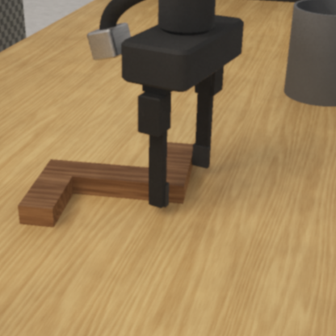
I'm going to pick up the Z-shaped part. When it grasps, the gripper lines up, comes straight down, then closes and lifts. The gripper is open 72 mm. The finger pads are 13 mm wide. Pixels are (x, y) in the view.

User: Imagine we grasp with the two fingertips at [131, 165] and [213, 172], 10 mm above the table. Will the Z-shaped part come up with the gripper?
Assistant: Yes.
